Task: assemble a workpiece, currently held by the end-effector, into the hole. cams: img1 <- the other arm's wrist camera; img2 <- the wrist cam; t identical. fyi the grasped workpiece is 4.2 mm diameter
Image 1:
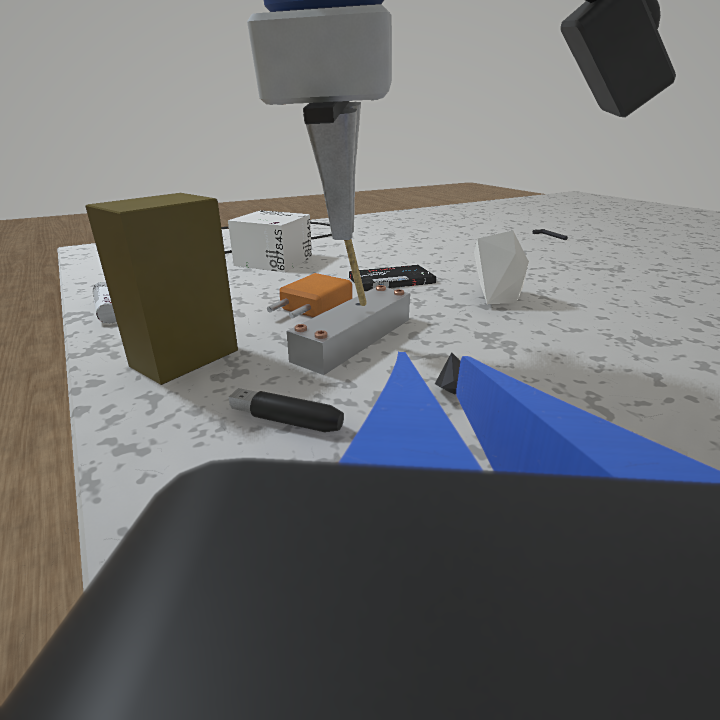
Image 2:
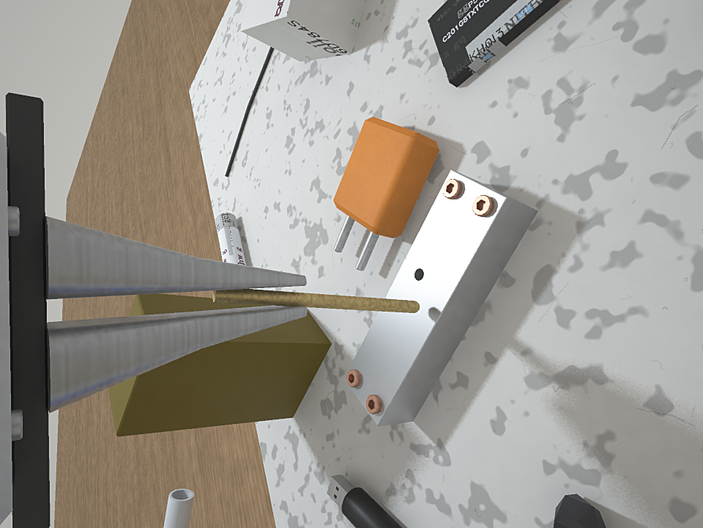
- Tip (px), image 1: (364, 305)
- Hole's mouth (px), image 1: (358, 304)
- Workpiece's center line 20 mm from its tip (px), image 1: (356, 273)
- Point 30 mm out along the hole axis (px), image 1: (359, 256)
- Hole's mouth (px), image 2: (419, 274)
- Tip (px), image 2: (418, 307)
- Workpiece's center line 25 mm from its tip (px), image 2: (352, 303)
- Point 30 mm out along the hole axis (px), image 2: (354, 263)
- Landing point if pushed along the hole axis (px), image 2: (425, 307)
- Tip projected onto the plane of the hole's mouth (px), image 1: (363, 311)
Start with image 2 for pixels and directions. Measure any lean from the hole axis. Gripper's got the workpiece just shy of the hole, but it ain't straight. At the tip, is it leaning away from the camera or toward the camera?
Toward
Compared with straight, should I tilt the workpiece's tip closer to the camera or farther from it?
Farther from the camera.
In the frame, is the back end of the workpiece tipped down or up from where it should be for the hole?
down
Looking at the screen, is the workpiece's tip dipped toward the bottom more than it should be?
No
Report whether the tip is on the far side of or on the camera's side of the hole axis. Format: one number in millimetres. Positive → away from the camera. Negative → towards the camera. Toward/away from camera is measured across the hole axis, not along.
-5
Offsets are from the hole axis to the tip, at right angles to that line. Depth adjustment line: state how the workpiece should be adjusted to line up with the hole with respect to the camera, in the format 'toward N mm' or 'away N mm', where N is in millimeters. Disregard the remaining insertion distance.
away 5 mm
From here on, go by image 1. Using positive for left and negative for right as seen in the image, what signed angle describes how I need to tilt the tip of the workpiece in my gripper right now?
13°
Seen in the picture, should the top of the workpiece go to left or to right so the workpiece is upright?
right
